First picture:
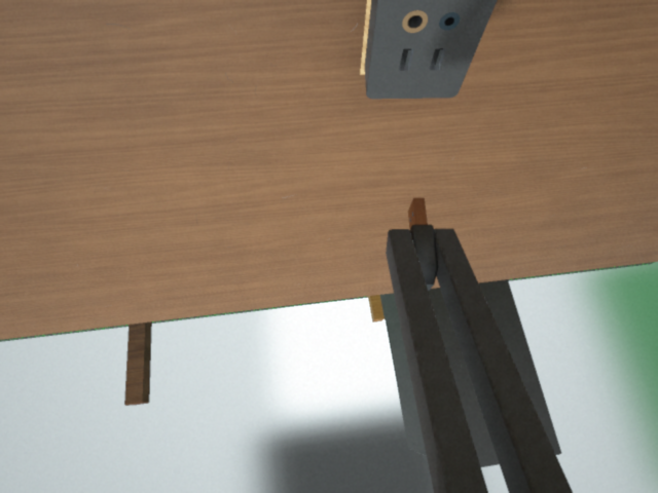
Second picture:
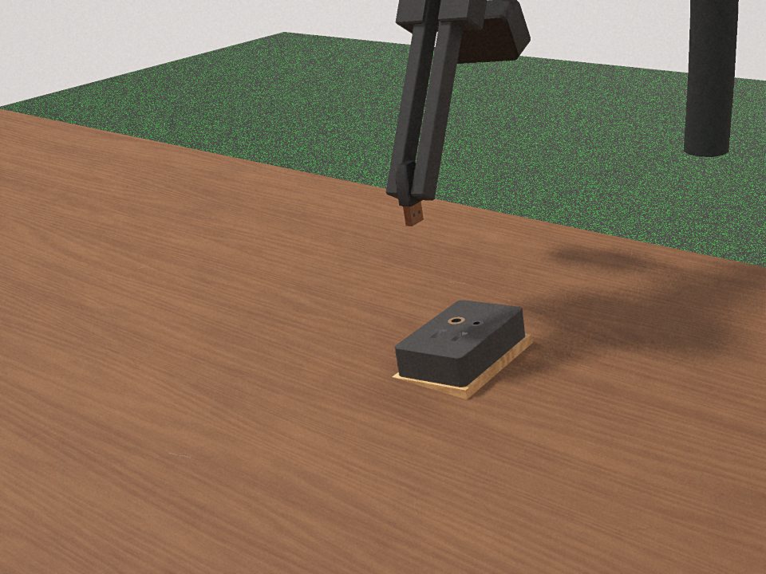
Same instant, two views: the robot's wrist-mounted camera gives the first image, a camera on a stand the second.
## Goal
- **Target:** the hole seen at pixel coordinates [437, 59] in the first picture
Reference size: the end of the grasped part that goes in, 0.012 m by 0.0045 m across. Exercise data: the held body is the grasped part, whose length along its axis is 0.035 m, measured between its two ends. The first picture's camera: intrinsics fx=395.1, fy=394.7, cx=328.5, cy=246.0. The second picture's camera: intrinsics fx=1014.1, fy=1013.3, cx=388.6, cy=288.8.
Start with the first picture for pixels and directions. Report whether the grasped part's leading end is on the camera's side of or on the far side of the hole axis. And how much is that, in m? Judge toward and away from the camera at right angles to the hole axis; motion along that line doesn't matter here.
0.0013 m to the far side
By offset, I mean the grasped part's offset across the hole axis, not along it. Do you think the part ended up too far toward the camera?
No
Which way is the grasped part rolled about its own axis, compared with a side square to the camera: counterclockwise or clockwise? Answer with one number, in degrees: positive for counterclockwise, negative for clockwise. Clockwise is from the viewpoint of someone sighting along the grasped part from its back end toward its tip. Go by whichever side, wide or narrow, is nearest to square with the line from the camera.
-14
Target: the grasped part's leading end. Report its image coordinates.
(415,204)
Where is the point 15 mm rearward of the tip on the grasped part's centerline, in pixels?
(419,238)
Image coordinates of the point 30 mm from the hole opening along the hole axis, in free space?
(445,112)
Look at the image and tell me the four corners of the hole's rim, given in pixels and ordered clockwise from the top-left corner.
(435,48), (446,48), (439,70), (428,70)
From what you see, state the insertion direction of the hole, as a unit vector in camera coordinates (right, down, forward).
[-0.02, -0.93, 0.37]
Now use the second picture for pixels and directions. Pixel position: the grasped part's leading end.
(414,222)
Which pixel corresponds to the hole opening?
(459,336)
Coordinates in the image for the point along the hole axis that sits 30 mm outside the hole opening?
(452,289)
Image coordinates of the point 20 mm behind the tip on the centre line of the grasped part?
(409,189)
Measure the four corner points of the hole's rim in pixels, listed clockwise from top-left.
(449,340), (461,331), (468,332), (457,341)
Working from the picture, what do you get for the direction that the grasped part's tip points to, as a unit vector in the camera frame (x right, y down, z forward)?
[0.15, 0.92, 0.35]
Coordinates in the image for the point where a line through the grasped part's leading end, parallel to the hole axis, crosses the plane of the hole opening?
(431,337)
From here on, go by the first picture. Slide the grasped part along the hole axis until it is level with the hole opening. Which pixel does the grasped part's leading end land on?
(401,70)
